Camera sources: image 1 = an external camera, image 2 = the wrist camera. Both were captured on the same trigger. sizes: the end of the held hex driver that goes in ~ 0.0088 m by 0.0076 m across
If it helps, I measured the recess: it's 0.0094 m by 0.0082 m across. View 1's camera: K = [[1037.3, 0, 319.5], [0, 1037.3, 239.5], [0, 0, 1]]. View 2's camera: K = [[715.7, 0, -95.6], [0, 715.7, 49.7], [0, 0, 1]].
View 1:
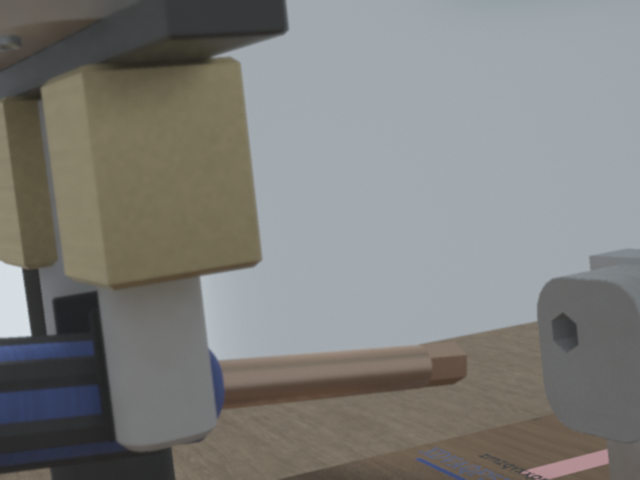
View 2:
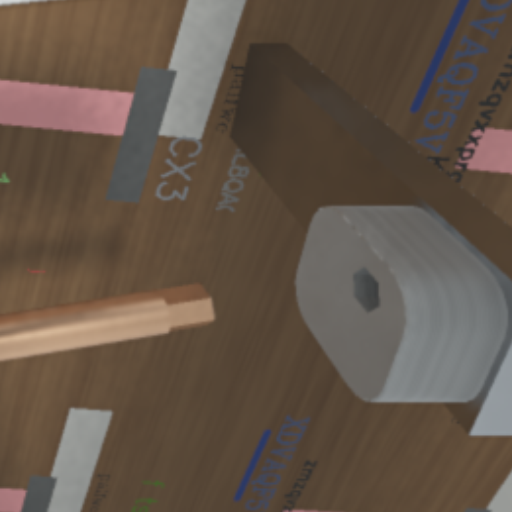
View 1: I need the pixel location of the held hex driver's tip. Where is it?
(456, 363)

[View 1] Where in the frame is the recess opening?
(564, 332)

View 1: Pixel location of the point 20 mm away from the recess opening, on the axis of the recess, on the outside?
(494, 349)

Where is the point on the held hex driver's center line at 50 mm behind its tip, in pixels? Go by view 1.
(243, 382)

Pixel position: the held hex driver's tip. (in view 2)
(205, 303)

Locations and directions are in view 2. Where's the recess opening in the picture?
(366, 289)

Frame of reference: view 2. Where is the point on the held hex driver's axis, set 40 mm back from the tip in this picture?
(21, 334)

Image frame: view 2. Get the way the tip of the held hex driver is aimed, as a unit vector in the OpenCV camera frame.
[0.99, -0.12, 0.09]

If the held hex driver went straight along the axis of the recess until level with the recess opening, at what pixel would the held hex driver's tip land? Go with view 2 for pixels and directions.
(361, 303)

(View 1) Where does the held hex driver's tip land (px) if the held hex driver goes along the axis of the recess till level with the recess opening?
(576, 334)

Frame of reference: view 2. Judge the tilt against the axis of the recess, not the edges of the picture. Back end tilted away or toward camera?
toward

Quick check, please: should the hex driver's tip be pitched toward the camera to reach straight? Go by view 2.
Yes

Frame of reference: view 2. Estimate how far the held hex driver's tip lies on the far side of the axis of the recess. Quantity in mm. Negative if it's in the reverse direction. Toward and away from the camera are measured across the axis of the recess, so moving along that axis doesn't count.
3

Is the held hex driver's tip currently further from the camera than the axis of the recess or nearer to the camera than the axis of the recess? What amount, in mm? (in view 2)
Further, 3 mm

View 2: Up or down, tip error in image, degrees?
Up 8.4°

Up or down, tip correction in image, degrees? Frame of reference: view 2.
Down 8.4°

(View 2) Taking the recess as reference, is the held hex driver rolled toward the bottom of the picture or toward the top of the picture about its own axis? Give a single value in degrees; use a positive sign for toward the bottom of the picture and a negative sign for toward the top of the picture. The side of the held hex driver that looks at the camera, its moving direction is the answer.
1.2
